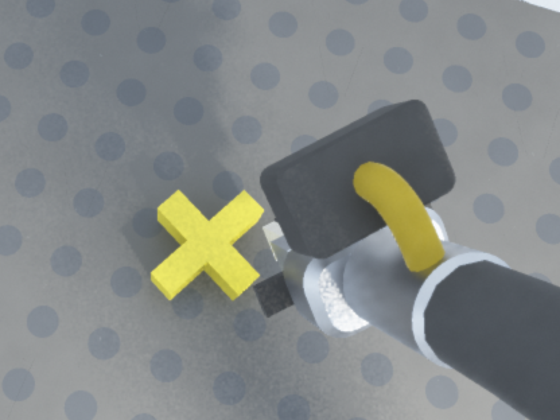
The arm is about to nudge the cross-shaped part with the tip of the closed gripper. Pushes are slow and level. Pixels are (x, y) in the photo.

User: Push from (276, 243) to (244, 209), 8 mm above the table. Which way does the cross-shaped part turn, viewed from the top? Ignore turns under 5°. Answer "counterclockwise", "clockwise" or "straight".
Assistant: counterclockwise
